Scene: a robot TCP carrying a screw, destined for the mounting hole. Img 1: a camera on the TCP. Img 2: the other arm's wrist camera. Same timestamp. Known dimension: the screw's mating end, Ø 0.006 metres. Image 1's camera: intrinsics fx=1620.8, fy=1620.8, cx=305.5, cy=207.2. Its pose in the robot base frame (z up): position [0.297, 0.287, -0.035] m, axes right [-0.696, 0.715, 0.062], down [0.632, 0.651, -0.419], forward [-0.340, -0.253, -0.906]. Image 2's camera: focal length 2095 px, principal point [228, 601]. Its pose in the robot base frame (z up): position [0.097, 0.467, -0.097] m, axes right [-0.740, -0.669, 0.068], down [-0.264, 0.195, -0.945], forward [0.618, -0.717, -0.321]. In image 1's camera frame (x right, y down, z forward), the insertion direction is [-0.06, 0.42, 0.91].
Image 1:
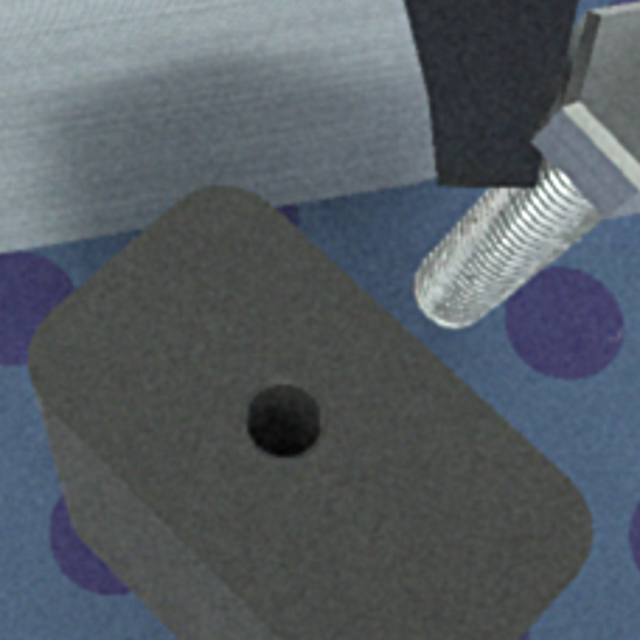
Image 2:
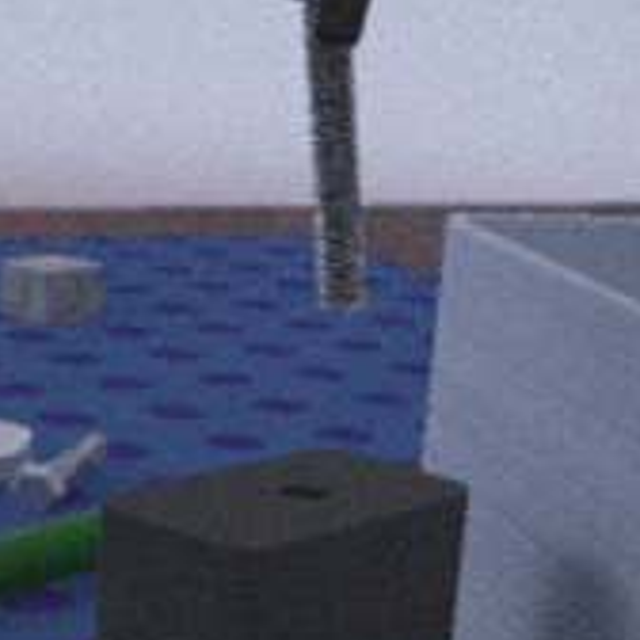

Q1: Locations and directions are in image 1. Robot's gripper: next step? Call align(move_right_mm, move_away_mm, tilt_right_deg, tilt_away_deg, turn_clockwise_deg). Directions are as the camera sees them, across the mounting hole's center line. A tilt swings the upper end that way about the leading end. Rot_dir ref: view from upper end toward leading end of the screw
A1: align(-10.1, -4.6, -8, 7, 0)
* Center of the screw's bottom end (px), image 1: [452, 289]
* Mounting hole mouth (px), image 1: [284, 419]
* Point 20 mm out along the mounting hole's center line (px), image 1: [297, 339]
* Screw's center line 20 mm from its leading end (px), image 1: [532, 214]
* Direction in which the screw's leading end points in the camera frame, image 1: [-0.16, 0.28, 0.95]
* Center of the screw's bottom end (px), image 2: [342, 305]
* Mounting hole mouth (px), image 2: [304, 490]
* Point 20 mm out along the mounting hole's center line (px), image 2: [316, 338]
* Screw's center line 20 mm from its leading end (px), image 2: [333, 140]
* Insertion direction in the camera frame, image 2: [-0.07, 0.94, 0.32]
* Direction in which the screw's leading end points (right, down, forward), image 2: [0.07, 0.91, 0.42]
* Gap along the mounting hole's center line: 26.5 mm
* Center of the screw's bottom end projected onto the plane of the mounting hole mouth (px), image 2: [324, 515]
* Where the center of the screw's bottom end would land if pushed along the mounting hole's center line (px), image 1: [409, 402]
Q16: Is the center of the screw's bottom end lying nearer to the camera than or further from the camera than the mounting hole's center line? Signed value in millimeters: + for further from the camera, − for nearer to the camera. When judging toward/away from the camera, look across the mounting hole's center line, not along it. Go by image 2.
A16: -10.7
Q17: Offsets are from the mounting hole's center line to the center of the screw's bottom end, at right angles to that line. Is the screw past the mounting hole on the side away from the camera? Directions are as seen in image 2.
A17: No
